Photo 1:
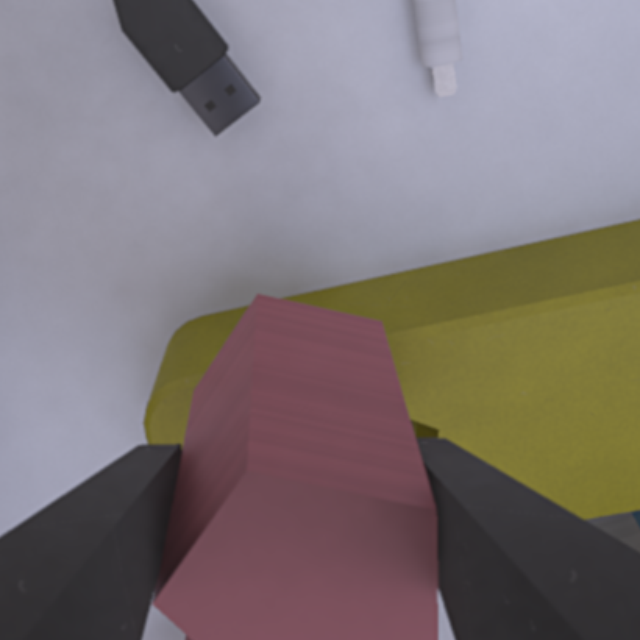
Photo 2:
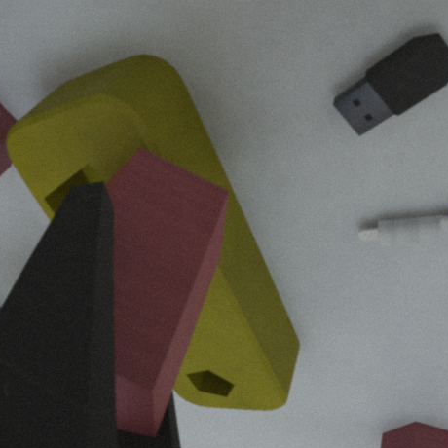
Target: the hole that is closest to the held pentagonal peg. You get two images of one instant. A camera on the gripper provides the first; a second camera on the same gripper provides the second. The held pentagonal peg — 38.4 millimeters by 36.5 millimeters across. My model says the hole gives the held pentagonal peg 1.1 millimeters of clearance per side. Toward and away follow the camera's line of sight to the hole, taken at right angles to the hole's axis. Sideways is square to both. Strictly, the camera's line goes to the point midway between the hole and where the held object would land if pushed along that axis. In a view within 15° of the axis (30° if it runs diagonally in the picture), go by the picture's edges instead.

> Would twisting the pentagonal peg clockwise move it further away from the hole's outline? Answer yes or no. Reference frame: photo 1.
No
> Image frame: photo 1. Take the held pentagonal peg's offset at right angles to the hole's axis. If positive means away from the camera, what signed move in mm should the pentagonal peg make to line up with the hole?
+24.2 mm
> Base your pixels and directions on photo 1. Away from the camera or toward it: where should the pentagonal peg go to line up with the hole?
Away from it
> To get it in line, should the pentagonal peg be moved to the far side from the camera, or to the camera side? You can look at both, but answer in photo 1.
To the far side from the camera, 24.2 mm.
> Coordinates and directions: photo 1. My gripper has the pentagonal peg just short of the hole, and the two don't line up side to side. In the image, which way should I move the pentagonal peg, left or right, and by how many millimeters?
Right, 8.8 mm
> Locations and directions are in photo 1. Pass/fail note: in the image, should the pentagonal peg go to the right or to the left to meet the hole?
To the right
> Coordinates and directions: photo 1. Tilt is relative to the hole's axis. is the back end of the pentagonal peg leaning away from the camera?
no
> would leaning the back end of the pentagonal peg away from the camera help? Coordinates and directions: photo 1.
yes
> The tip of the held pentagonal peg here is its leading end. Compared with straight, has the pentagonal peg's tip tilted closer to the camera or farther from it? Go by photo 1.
Farther from the camera.
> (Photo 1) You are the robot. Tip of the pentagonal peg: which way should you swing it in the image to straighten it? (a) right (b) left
a
